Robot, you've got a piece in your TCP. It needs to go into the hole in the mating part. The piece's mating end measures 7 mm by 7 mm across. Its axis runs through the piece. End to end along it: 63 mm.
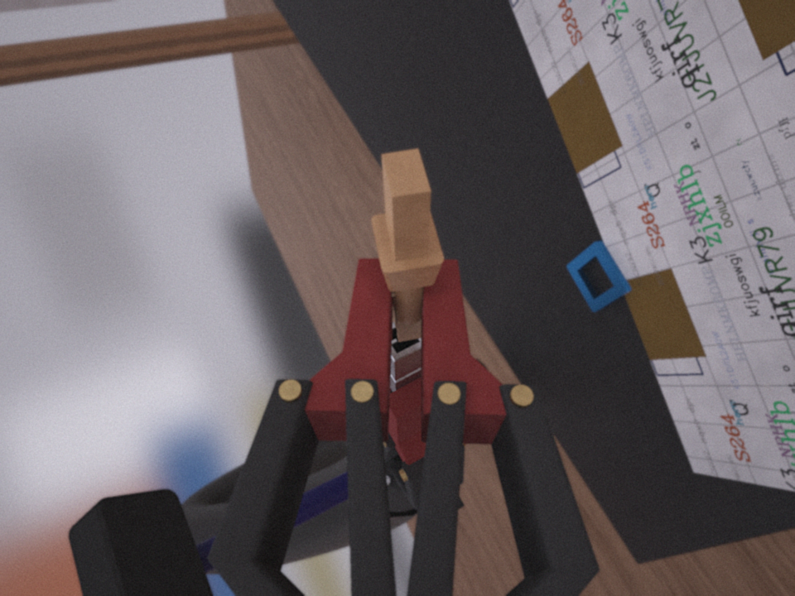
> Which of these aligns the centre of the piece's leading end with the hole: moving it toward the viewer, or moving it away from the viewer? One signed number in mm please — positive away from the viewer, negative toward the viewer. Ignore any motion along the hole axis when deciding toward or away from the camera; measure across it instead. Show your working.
Leading end at x=408, y=329, hole at x=401, y=337
Gap along the axis ≈ 11.4 mm
Pushed straight in, it lands at x=408, y=347
Its miss has a component of 10.5 px toward the viewer
Scale that way ≈ 2.84 px/mm
Offset = 10.5 / 2.84 = 3.7 mm
Answer: 3.7
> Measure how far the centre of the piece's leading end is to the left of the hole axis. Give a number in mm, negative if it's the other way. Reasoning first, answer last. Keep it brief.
Leading end at x=408, y=329, hole at x=401, y=337
Gap along the axis ≈ 11.4 mm
Pushed straight in, it lands at x=408, y=347
Its miss has a component of 6.1 px to the right
Scale that way ≈ 3.19 px/mm
Offset = 6.1 / 3.19 = 1.9 mm
Answer: -1.9
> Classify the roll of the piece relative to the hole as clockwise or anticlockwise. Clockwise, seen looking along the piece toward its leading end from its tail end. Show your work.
Across its leading end, its midline runs from x=396, y=332 to x=419, y=327
Matched to the hole, that would run from x=397, y=335 to x=418, y=324
So it's rolled about 19° clockwise
Answer: Clockwise
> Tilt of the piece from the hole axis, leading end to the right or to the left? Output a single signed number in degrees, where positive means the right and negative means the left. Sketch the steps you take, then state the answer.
Leading end at x=408, y=329
50 mm back along its center line: x=406, y=218
If it were straight, that would be at x=408, y=215
The difference has a component of 2.1 px to the left
At about 4.76 px/mm, that's 2.1 / 4.76 = 0.4 mm
Its tail end leans asin(0.4 / 50) = 0° that way
Answer: 0
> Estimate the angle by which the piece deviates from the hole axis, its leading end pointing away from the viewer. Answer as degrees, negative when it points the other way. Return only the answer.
1
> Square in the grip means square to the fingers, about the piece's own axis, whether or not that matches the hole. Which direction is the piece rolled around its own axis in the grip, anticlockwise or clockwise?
Anticlockwise
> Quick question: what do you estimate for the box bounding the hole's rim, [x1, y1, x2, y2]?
[385, 323, 418, 351]
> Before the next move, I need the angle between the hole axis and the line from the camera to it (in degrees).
28
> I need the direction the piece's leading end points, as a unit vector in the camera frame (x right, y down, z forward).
[0.03, 0.52, 0.85]
